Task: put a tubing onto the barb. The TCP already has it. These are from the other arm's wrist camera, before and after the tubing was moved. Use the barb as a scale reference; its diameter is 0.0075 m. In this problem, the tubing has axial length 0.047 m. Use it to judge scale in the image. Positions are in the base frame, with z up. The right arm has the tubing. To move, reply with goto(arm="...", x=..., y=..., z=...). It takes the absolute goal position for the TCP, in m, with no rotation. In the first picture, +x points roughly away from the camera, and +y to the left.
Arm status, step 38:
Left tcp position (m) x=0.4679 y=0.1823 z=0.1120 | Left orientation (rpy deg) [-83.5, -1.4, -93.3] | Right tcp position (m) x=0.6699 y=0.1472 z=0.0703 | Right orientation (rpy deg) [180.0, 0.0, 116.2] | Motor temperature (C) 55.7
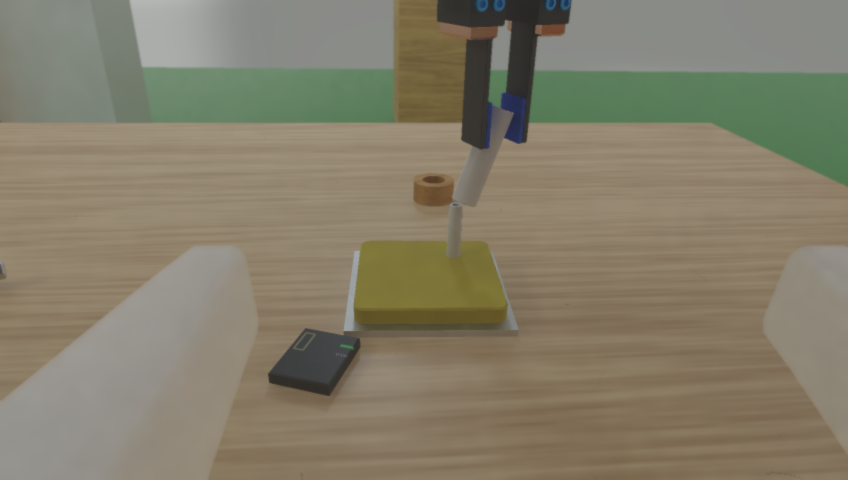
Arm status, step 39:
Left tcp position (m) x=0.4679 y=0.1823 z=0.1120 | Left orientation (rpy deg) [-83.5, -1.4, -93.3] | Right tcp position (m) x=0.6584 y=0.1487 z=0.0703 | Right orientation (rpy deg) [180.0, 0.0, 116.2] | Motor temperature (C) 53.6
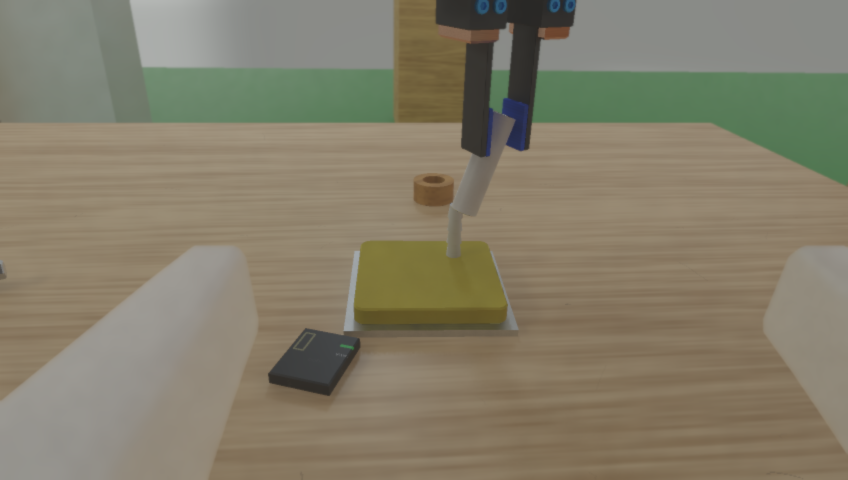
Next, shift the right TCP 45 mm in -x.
goto(arm="right", x=0.6134, y=0.1487, z=0.0703)
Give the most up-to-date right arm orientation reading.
[180.0, 0.0, 116.2]
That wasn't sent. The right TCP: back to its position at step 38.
goto(arm="right", x=0.6699, y=0.1472, z=0.0703)
